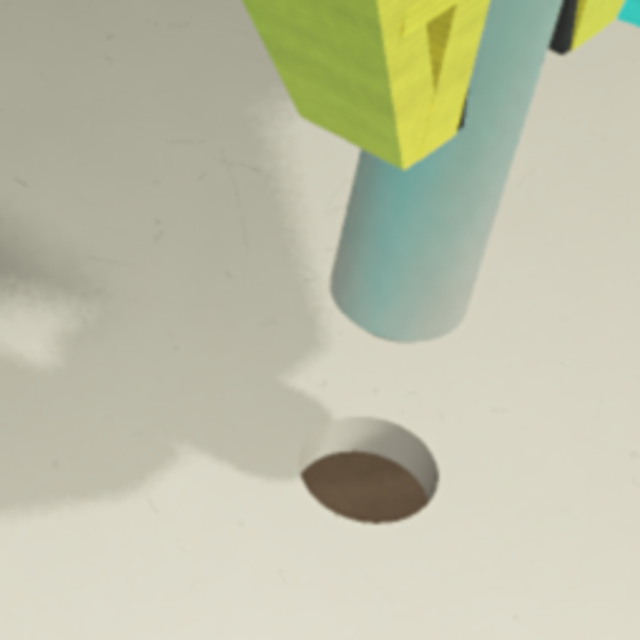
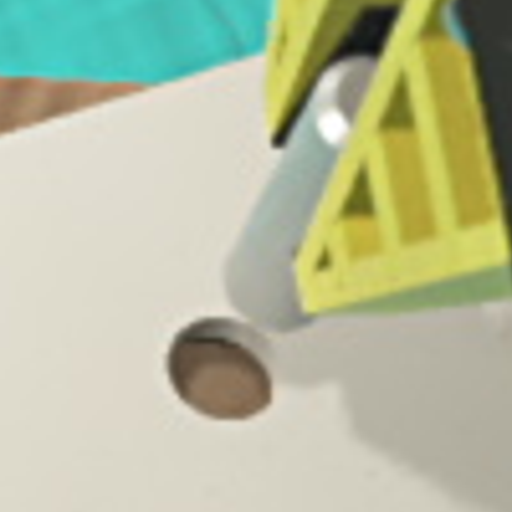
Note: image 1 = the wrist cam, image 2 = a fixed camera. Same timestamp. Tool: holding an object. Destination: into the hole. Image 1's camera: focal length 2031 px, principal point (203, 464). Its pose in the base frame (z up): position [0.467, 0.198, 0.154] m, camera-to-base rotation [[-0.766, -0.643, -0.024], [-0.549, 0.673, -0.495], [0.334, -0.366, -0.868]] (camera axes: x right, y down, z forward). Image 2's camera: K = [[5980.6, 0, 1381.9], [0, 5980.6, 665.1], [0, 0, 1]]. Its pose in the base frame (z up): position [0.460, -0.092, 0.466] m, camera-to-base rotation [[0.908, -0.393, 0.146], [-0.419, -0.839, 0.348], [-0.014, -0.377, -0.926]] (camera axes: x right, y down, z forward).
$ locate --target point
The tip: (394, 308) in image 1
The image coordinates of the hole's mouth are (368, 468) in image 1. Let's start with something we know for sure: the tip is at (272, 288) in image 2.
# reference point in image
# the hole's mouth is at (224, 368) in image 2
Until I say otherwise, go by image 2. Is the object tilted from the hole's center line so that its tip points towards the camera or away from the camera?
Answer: Away
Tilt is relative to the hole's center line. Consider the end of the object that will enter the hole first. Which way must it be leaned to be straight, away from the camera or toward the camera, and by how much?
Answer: Toward the camera, 3°
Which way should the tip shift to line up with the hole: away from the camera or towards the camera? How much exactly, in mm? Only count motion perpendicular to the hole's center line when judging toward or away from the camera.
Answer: 0 mm
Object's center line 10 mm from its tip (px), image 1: (430, 175)
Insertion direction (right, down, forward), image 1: [-0.09, 0.65, 0.76]
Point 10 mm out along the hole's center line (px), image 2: (251, 310)
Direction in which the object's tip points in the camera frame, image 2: [-0.38, 0.34, 0.86]
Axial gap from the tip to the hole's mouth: 14 mm
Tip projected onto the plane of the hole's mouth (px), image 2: (234, 369)
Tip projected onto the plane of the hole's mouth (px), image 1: (360, 461)
